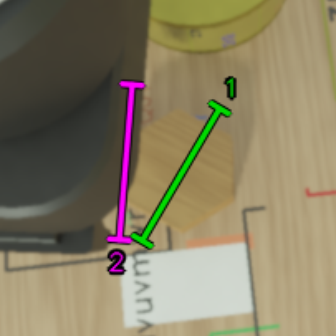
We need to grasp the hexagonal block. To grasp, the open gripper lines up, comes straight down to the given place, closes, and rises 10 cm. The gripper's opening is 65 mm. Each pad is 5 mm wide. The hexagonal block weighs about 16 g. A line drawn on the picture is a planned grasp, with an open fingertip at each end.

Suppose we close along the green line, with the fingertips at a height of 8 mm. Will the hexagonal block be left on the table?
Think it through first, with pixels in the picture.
Open fingertips: (142, 240) and (219, 108)
Way in: clear.
The fingers overlap it by 8 mm from their tips.
Width at the pads: 43 mm
Once gripped, the pads press on it head-on.
Weight: about 16 g
Center of mass: (180, 171), 1 mm horizontally from the middle of where it's gripped
The pads can hold that.
Answer: No
